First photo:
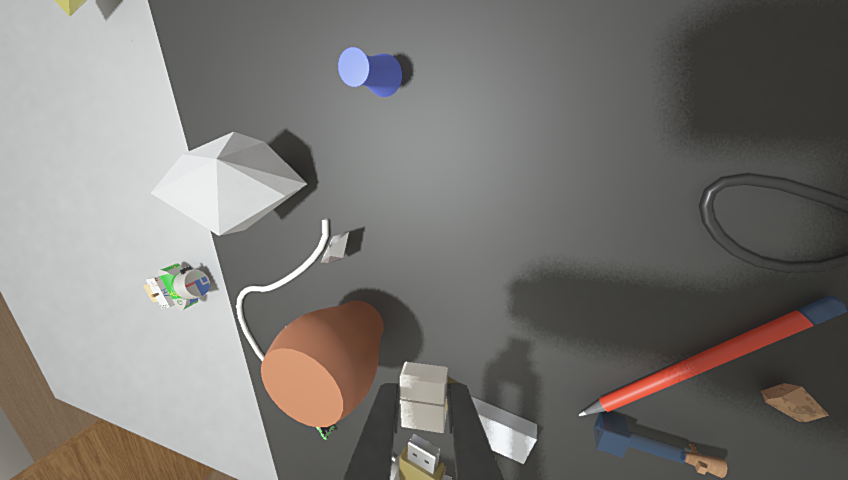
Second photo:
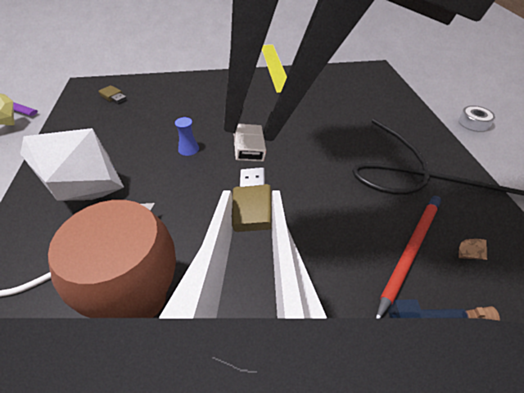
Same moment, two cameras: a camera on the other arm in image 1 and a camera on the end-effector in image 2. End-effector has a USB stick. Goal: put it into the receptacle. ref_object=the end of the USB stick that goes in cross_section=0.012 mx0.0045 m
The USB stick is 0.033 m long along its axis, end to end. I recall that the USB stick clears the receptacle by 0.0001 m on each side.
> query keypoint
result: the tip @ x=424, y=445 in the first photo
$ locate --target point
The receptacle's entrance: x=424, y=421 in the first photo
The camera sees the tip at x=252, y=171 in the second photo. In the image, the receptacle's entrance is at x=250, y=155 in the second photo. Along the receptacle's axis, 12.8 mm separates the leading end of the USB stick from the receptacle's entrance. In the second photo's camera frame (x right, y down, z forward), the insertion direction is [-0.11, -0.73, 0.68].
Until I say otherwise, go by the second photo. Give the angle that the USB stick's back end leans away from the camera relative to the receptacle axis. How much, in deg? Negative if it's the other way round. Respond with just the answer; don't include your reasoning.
7
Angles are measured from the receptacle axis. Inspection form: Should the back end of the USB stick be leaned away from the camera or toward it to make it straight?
The back end should be leaned 7° toward the camera.
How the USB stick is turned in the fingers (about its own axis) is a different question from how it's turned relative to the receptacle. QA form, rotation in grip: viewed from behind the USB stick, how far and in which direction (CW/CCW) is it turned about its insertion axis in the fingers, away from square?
8° CCW
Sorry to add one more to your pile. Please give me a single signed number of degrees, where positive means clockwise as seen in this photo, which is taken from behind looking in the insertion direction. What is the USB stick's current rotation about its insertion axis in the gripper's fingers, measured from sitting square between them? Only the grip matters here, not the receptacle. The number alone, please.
-8
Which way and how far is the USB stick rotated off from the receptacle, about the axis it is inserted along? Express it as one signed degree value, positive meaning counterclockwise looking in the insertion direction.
+17°
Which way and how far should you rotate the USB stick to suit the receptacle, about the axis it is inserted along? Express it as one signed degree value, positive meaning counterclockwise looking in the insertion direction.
-17°
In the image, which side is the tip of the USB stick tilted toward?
Right
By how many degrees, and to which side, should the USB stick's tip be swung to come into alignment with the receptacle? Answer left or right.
7 degrees, left
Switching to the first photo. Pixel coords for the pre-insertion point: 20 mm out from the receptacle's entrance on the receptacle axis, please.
x=424, y=458
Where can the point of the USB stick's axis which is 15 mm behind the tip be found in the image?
x=422, y=465
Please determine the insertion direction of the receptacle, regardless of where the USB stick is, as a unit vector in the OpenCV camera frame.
[0.00, -0.93, -0.37]
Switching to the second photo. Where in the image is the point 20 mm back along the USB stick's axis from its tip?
x=252, y=203
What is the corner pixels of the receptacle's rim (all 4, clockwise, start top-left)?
x=240, y=151, x=262, y=152, x=261, y=159, x=239, y=158
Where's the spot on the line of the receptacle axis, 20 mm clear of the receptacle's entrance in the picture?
x=254, y=180
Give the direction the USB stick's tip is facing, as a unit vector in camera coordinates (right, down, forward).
[0.00, -0.82, 0.58]
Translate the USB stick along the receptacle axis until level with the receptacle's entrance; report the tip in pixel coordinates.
x=250, y=155
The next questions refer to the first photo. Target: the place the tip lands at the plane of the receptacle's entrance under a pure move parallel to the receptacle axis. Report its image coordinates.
x=424, y=421
